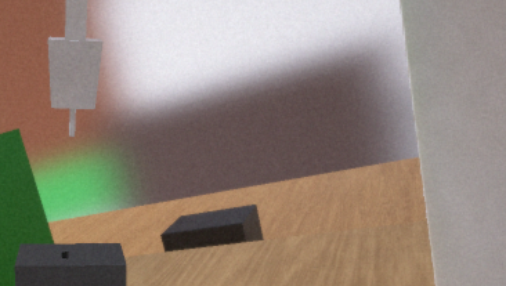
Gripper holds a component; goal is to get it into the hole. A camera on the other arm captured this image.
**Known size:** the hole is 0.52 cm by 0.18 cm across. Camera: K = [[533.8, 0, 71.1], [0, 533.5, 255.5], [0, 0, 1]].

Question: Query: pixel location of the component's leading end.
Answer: (71, 134)

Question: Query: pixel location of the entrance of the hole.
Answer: (65, 255)

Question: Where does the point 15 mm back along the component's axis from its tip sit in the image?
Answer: (74, 63)

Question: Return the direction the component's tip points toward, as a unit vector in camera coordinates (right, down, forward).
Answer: [-0.03, 0.91, 0.42]

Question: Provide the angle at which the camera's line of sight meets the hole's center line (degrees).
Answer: 70°

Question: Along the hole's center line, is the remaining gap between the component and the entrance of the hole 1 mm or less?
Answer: no

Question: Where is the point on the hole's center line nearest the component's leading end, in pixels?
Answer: (63, 132)

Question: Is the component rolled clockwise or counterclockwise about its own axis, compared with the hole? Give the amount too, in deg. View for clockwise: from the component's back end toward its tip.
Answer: Hard to tell from this view: somewhere between 6° clockwise and 25° counterclockwise. A closer look or another angle would help.

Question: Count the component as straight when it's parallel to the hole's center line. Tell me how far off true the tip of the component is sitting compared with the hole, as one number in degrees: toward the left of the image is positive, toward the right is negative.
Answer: 2°

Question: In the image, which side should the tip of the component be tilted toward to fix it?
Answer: Right

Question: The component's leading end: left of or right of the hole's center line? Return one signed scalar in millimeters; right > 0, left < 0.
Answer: 1.9

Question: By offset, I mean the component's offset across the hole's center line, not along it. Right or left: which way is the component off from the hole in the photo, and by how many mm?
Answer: Right, 1.9 mm

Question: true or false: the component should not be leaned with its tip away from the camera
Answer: true

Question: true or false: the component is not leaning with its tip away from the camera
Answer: false

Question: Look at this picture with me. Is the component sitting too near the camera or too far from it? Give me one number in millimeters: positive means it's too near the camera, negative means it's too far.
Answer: +3.3 mm

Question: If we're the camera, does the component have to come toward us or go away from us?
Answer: away from us
